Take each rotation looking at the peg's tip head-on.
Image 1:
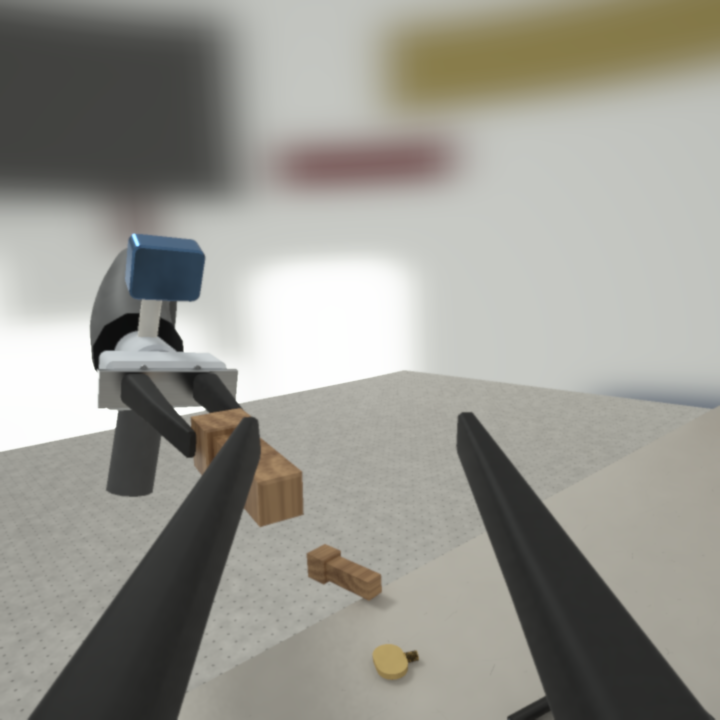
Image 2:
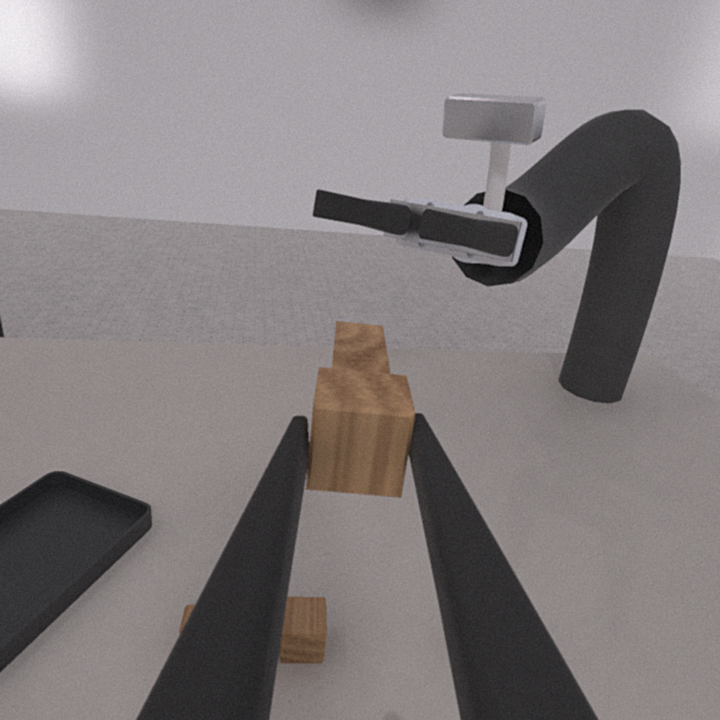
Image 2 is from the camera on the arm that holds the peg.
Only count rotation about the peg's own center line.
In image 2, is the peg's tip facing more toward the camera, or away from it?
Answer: Away
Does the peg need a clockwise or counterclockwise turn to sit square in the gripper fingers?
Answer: Clockwise
